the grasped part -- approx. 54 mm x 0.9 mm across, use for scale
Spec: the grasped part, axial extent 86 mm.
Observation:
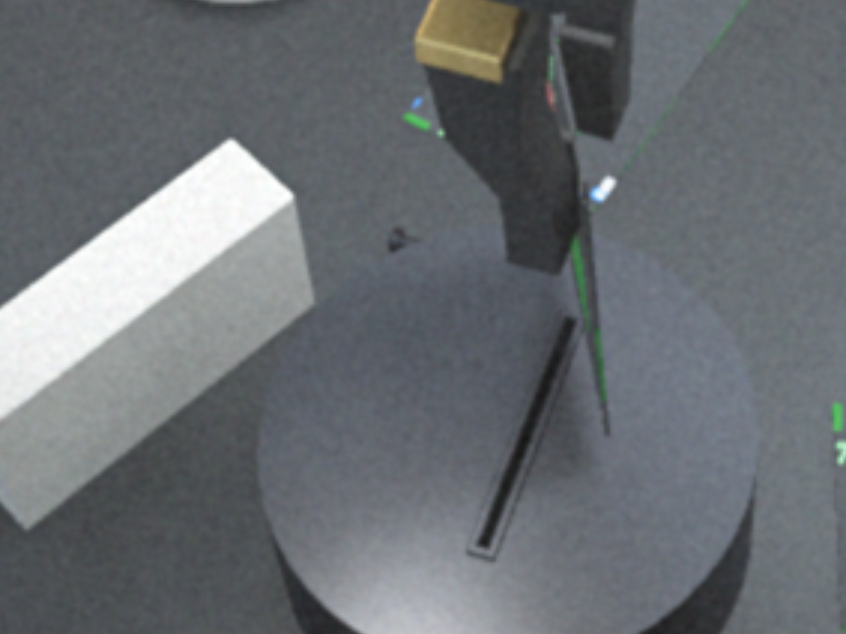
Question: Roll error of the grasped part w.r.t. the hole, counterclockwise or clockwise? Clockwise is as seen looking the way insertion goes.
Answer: Counterclockwise

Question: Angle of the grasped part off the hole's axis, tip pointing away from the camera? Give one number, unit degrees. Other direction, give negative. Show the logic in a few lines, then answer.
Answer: If it were straight, the grasped part would be seen about 31° from end-on
It's seen about 33° from end-on
Its tail end leans 33 - 31 = 2° away from the camera, so its tip points toward the camera
Answer: -2

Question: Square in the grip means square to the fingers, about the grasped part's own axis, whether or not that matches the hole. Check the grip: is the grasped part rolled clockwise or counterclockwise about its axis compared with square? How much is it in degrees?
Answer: 28 degrees counterclockwise

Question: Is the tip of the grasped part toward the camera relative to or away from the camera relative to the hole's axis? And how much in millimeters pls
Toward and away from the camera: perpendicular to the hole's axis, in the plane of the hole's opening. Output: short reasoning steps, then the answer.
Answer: Tip at (585, 326), hole at (528, 428)
Gap along the axis ≈ 8.0 mm
Pushed straight in, it lands at (586, 345)
Its miss has a component of 78.7 px away from the camera
Scale that way ≈ 4.23 px/mm
Offset = 78.7 / 4.23 = 18.6 mm
Answer: 18.6 mm away
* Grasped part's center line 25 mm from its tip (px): (578, 257)
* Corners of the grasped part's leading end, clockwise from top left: (563, 228), (567, 227), (608, 430), (604, 431)
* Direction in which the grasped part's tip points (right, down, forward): [0.02, 0.65, 0.76]
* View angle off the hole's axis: 29 degrees
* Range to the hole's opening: 53.5 cm
